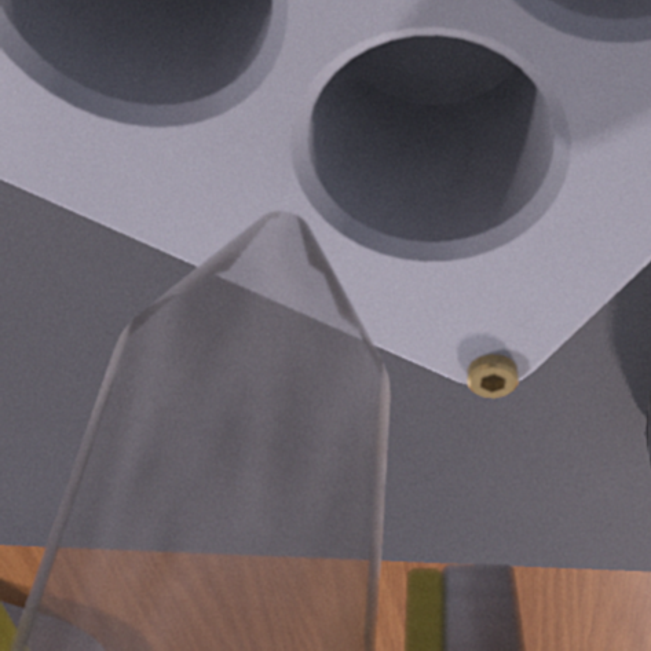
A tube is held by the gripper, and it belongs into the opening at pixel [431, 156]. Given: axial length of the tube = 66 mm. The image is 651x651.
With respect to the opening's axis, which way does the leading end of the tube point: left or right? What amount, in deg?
0 degrees
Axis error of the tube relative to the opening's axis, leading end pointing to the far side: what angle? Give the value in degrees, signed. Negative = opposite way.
1
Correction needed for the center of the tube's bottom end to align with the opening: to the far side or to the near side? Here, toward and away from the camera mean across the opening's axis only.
Near side
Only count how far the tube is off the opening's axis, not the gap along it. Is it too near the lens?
No
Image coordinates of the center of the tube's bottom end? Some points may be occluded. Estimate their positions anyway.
(282, 234)
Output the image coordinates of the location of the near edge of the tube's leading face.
(283, 211)
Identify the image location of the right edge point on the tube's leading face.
(312, 237)
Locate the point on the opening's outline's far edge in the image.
(415, 250)
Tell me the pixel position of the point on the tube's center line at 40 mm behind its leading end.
(213, 589)
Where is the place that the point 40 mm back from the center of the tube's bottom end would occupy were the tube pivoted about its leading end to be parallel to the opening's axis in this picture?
(217, 594)
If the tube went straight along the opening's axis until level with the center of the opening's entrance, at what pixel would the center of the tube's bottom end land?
(290, 191)
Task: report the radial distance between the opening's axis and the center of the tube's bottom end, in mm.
15 mm
